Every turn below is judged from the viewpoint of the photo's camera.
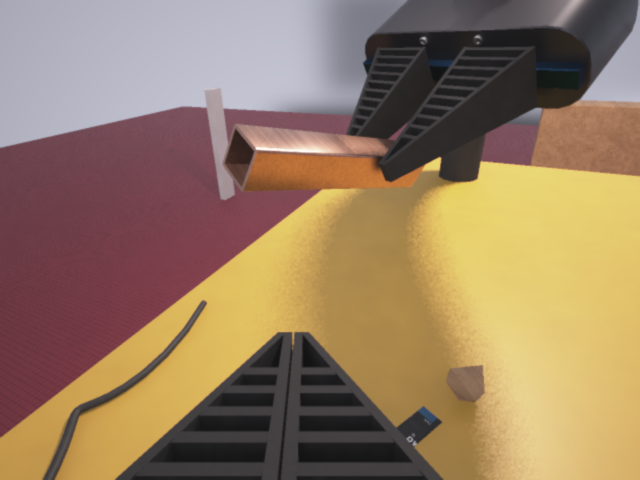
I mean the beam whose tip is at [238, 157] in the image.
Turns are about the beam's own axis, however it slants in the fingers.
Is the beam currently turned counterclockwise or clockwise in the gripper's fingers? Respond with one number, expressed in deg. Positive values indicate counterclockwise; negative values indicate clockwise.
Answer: -22.4

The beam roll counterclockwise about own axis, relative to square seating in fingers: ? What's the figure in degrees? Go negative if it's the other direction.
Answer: -22.4

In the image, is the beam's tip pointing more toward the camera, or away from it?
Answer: Toward
